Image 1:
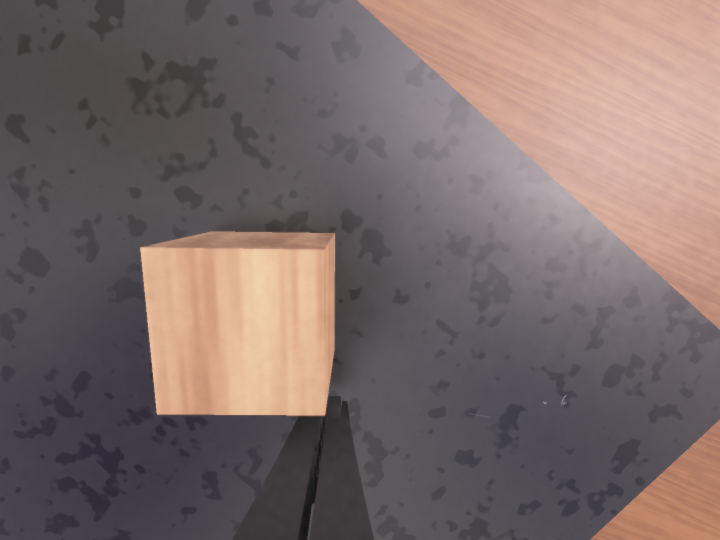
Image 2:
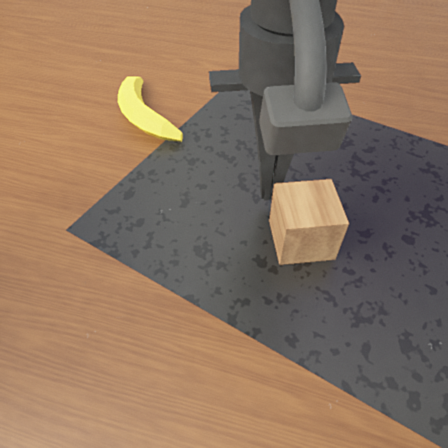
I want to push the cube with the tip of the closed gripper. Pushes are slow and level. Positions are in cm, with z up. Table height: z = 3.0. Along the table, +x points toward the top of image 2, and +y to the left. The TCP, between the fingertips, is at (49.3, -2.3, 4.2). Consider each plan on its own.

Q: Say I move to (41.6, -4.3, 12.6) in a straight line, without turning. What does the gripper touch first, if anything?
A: The cube

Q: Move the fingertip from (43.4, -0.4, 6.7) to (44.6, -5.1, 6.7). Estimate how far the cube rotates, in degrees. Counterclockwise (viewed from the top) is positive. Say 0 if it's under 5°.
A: 23

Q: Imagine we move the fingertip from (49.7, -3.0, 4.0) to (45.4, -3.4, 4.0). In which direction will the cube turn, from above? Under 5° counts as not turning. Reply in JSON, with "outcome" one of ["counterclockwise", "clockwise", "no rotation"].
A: {"outcome": "counterclockwise"}

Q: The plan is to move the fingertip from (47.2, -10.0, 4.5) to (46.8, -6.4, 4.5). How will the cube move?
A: It slides, and turns counterclockwise by about 10° (seen from above).

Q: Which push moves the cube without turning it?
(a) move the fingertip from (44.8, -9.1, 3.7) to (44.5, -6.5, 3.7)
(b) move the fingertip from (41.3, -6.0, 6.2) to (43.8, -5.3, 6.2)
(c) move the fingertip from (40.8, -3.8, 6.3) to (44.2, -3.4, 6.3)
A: (b)

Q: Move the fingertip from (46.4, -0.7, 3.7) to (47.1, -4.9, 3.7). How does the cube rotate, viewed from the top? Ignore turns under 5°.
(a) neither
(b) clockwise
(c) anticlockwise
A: b

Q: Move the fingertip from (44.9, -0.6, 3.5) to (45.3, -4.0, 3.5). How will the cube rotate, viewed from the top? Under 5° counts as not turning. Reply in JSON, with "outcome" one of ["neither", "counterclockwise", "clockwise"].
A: {"outcome": "neither"}

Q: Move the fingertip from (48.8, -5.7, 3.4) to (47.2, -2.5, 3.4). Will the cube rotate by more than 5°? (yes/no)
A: yes

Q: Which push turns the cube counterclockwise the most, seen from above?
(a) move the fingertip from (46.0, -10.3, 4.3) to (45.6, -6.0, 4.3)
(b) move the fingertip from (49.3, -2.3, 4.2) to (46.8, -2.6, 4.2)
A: (b)

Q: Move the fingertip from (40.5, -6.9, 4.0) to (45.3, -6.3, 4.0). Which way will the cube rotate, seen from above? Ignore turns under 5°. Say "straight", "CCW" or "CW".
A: CCW

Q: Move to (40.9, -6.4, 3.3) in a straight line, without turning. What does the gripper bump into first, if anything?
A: The cube

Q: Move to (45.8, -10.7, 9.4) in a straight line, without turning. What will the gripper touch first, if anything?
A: The cube

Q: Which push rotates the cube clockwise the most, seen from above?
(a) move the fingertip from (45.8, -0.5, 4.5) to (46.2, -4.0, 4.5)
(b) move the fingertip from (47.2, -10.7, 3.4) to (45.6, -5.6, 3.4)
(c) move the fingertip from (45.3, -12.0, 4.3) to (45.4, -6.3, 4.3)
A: (a)
